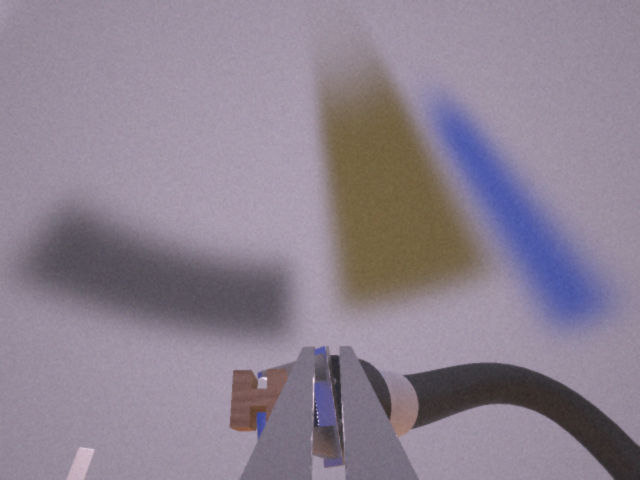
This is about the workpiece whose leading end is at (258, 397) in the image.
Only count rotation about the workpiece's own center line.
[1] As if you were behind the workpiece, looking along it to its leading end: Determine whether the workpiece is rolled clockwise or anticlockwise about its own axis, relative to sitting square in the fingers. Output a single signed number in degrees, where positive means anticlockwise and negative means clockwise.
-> 6
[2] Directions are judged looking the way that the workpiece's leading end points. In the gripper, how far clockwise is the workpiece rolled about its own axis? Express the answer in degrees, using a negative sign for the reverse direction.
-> -6
